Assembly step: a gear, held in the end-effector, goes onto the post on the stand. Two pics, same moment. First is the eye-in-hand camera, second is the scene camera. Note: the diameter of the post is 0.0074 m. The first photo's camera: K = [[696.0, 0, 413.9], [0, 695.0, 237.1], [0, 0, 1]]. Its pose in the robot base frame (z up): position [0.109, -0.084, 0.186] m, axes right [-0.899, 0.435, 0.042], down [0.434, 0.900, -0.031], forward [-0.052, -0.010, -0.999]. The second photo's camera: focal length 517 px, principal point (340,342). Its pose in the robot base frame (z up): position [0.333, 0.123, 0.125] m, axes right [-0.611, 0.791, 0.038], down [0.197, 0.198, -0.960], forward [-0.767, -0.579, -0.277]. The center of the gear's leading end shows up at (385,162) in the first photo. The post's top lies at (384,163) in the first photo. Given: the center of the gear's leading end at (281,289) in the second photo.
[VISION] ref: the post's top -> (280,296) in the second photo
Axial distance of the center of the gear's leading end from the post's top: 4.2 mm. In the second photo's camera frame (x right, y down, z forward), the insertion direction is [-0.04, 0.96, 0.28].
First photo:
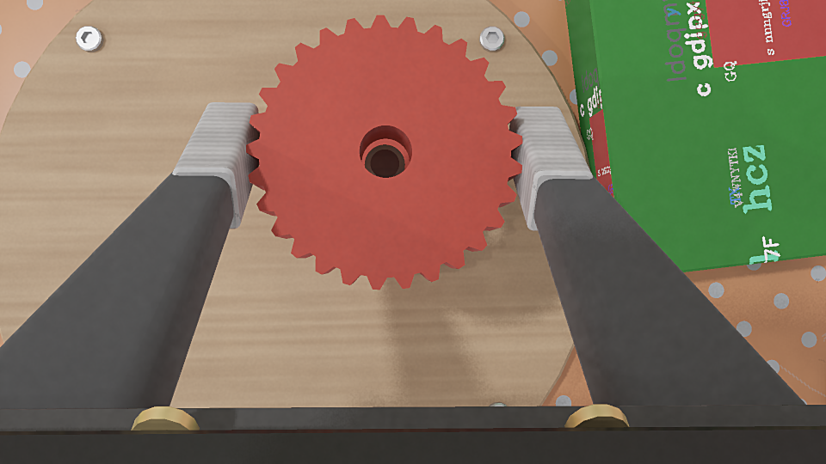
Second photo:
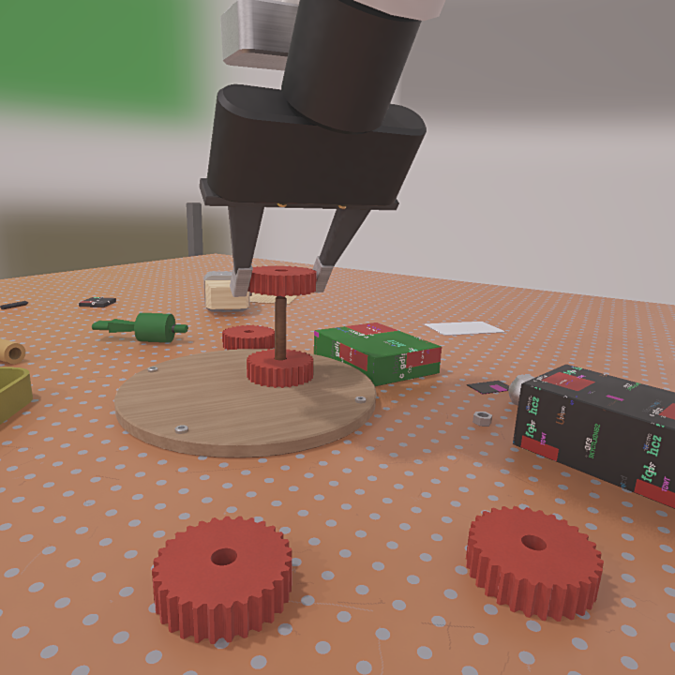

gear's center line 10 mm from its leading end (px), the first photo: (385,153)
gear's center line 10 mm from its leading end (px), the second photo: (281,273)
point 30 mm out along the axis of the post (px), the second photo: (281,248)
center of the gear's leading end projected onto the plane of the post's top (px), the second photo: (281,296)
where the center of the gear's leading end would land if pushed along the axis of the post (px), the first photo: (385,165)
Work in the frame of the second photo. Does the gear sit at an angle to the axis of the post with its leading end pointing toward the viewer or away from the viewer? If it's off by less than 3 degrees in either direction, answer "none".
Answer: none
